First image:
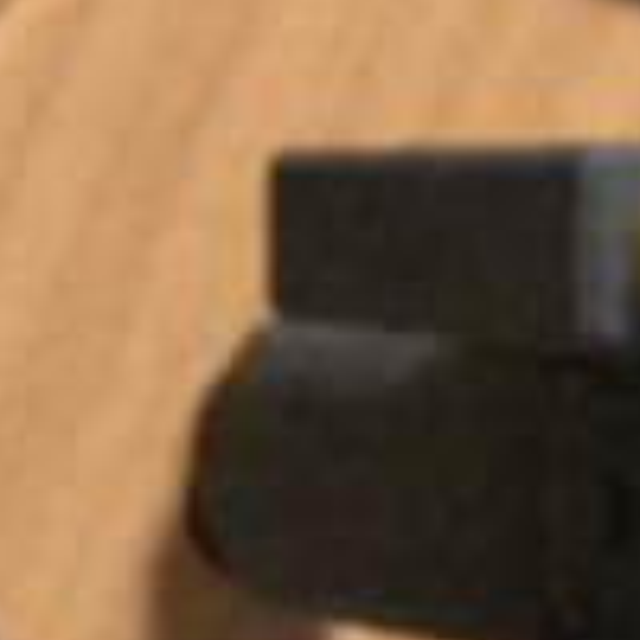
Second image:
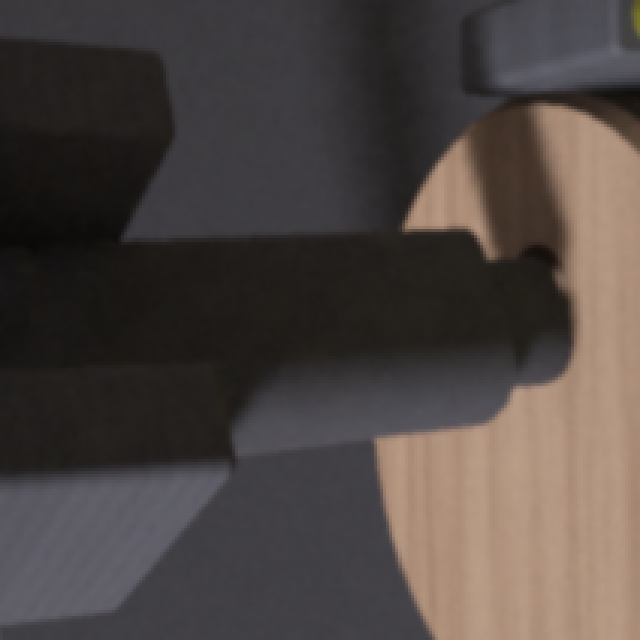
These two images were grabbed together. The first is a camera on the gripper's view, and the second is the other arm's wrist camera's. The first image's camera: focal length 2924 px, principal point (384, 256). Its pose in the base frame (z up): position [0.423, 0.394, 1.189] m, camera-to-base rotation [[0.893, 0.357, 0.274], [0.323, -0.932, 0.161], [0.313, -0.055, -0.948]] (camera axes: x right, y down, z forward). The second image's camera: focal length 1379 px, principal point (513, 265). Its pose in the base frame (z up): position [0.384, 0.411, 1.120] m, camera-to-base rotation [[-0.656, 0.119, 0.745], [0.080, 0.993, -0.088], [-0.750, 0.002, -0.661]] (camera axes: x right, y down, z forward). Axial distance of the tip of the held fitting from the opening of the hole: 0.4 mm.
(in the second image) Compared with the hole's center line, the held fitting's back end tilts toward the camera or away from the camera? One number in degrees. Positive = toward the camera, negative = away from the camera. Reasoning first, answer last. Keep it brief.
Tip at (542, 320)
30 mm back along its center line: (148, 352)
If it were straight, that would be at (154, 327)
The difference has a component of 7.4 px away from the camera
At about 5.35 px/mm, that's 7.4 / 5.35 = 1.4 mm
Its back end leans asin(1.4 / 30) = 3° that way, so its tip points toward the camera
So: -3
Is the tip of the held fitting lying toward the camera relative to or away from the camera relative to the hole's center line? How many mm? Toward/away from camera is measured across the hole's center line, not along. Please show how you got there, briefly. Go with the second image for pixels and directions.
The second image: tip at (542, 320), hole at (537, 312)
The first image: tip at (256, 456), hole at (269, 476)
Let g be the gap along the axis, d the offset away from the second image's camera, and s the offset downward in the second image
s ≈ 0.6 mm
In the second image it looks -0.4 mm out along the axis: 0.82 g + 0.57 d = -0.4
In the first image it looks -0.9 mm out along the axis: 0.39 g + 0.9 d + 0.2 s = -0.9
Solving: g = 0.4 mm, d = -1.3 mm
So: Toward, 1.3 mm
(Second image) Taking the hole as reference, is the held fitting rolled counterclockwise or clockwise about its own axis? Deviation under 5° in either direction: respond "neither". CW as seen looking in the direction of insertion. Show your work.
Across its tip, its midline runs from (525, 265) to (560, 376)
Matched to the hole, that would run from (538, 258) to (546, 381)
So it's rolled about 25° counterclockwise
So: Counterclockwise
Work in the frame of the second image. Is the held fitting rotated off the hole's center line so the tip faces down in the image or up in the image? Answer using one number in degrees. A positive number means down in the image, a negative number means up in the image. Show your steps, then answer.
Tip at (542, 320)
30 mm back along its center line: (148, 352)
If it were straight, that would be at (154, 327)
The difference has a component of 24.5 px down in the image
At about 15.74 px/mm, that's 24.5 / 15.74 = 1.6 mm
Its back end leans asin(1.6 / 30) = 3° that way, so its tip points up in the image
So: -3
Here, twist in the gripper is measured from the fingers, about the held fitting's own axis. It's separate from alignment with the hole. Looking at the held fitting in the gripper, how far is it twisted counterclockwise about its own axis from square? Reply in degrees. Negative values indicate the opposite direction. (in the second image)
-2
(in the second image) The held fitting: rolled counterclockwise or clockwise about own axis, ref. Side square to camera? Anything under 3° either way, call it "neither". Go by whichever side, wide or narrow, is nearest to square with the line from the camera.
Counterclockwise
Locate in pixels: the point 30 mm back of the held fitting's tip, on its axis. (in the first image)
(580, 491)
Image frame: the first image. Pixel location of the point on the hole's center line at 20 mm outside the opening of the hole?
(445, 514)
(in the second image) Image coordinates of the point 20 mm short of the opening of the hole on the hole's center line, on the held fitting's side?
(297, 316)
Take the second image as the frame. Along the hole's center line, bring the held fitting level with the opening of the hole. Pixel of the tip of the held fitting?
(547, 320)
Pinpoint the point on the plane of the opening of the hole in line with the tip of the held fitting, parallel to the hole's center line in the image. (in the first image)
(253, 456)
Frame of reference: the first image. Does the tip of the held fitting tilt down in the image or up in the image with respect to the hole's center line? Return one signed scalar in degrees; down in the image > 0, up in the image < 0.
2
